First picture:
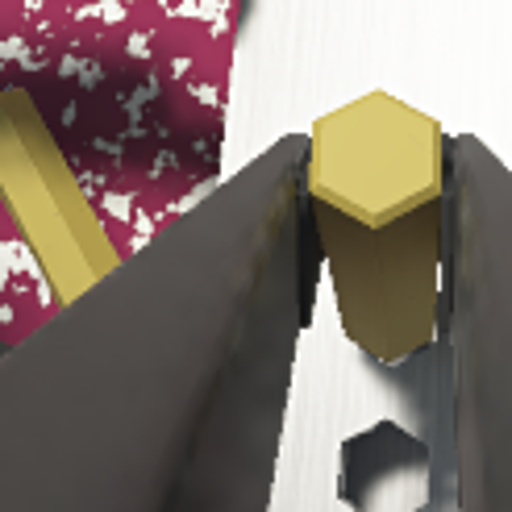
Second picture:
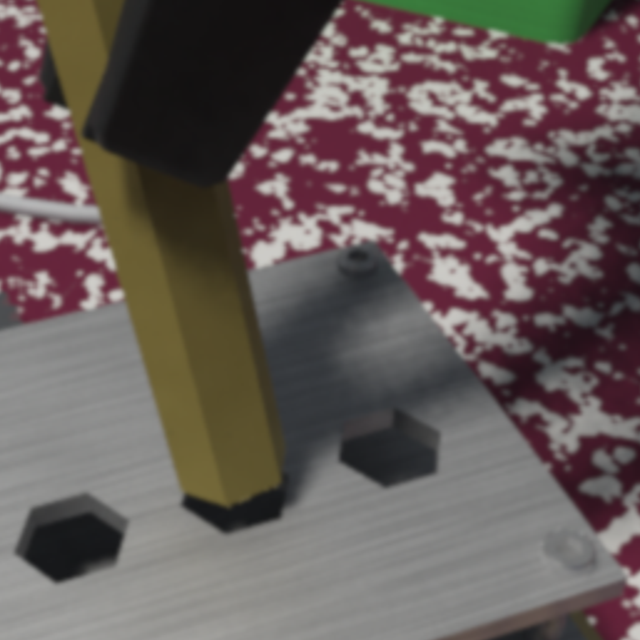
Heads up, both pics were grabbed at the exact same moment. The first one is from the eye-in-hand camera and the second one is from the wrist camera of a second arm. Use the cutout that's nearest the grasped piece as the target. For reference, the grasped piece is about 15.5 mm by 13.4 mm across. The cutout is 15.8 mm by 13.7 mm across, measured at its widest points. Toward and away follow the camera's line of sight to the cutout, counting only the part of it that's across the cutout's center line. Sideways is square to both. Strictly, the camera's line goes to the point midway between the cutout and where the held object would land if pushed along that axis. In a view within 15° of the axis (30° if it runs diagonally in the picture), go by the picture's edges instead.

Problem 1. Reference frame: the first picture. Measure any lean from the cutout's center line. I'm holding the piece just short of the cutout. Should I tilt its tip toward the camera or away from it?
Toward the camera.
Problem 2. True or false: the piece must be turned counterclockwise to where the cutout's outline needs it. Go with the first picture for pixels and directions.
False
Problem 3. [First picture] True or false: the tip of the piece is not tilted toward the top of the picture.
True
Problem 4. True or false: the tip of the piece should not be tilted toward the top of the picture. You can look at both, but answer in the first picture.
False
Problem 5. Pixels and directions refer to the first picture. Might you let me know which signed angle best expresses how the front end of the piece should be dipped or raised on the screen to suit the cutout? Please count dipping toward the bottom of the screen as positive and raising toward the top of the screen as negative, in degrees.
-11°
